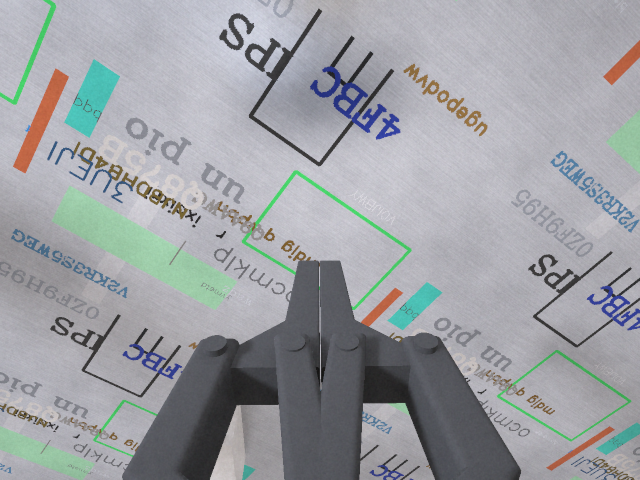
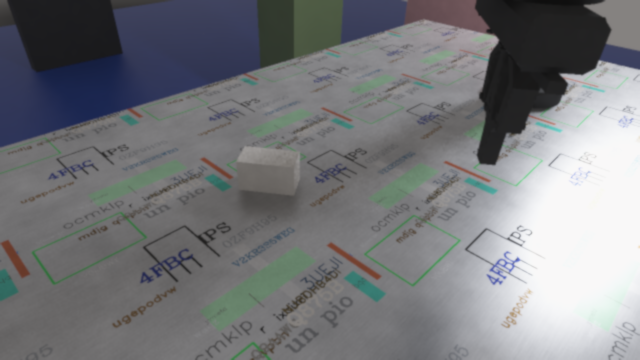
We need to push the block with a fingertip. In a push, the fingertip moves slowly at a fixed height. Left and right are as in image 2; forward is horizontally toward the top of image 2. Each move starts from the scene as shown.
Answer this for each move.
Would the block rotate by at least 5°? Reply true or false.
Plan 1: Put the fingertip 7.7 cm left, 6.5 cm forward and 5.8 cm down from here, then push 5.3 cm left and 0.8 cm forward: false
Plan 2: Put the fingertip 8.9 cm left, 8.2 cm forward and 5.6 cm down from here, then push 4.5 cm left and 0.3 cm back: false
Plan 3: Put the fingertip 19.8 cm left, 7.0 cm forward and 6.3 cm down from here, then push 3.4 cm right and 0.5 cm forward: false
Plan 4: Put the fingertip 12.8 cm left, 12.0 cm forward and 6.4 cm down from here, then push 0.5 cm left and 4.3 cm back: true
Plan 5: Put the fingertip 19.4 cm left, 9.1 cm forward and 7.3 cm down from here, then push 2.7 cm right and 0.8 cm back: false
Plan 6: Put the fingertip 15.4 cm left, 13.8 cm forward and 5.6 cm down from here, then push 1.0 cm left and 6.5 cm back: true
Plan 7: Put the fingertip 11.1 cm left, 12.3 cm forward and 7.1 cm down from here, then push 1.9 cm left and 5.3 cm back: true
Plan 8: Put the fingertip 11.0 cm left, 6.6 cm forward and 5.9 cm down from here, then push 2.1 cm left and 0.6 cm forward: false
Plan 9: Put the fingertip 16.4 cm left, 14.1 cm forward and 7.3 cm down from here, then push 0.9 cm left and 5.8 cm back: true
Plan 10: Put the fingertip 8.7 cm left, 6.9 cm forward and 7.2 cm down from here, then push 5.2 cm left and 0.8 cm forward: false
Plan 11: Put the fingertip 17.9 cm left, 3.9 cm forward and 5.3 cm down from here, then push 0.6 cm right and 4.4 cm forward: true
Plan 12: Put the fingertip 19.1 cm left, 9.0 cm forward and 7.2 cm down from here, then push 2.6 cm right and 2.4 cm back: true
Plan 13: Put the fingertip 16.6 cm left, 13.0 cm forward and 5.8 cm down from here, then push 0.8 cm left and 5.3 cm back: true
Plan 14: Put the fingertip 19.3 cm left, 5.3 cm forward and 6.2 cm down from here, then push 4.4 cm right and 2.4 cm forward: true
